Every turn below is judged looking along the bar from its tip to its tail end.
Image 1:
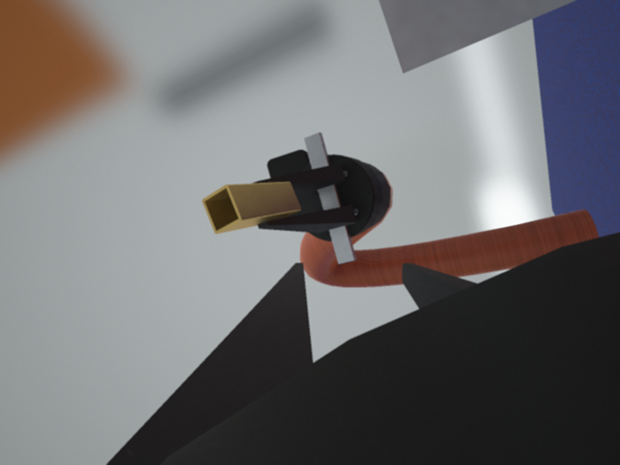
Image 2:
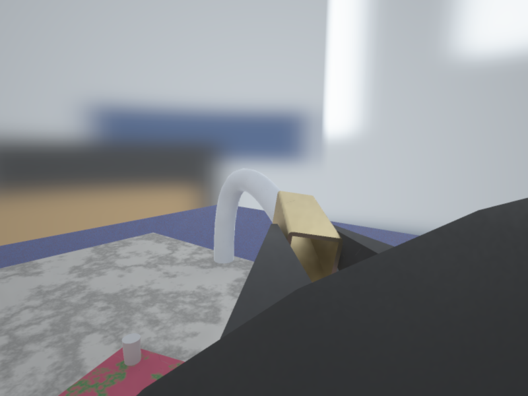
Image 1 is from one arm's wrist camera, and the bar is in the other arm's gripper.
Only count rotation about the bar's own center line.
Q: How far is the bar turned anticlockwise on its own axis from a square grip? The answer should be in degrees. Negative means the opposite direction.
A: 8
